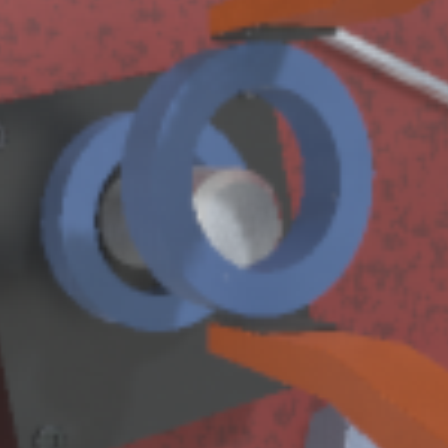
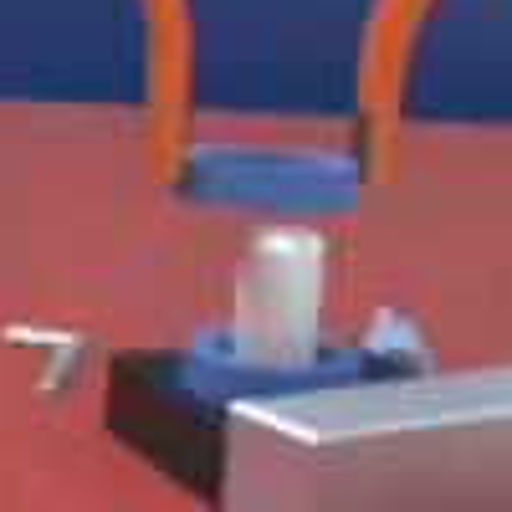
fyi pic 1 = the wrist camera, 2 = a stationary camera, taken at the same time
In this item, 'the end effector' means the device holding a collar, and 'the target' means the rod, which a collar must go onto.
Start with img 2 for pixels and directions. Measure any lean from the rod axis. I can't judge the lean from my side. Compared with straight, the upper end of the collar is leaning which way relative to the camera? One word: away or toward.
away

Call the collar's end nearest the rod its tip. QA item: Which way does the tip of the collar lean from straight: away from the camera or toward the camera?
The tip leans 4° toward the camera.

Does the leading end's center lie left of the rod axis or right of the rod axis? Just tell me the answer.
Left

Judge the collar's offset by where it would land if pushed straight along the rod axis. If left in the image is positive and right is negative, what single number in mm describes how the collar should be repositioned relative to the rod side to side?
-5 mm

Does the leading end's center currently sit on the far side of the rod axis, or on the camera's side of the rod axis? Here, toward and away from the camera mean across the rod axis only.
Camera's side

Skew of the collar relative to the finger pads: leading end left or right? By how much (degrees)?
Hard to tell from this view: somewhere between 15° left and 15° right. A closer look or another angle would help.

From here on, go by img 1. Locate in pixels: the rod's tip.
[242, 225]

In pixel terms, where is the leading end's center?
[232, 178]

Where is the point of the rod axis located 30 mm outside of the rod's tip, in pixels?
[360, 233]

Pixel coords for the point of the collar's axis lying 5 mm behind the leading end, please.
[253, 179]

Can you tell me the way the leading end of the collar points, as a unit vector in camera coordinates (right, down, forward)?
[-0.52, -0.01, 0.86]

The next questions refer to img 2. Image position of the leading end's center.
[262, 199]

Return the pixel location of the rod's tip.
[283, 232]

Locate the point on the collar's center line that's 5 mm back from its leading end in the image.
[263, 176]

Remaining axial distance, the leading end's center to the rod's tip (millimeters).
9 mm

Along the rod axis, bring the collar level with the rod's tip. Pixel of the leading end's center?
[258, 239]

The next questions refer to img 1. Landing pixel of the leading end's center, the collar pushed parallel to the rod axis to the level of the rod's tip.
[203, 178]

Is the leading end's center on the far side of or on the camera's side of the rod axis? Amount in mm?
Camera's side, 8 mm

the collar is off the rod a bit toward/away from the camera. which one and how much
toward, 8 mm
